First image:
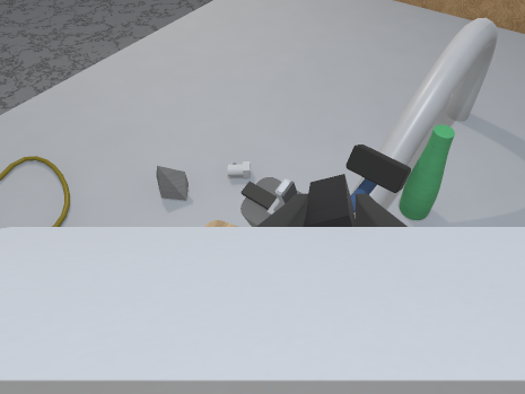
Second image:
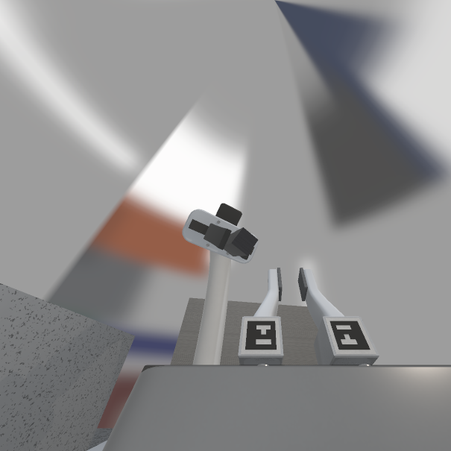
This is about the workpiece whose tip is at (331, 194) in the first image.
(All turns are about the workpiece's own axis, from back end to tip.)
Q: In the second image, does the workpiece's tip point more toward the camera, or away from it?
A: Toward
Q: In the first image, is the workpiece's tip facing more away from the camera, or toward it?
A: Away
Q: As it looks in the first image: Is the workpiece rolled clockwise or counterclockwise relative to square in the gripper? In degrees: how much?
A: 14.4° counterclockwise
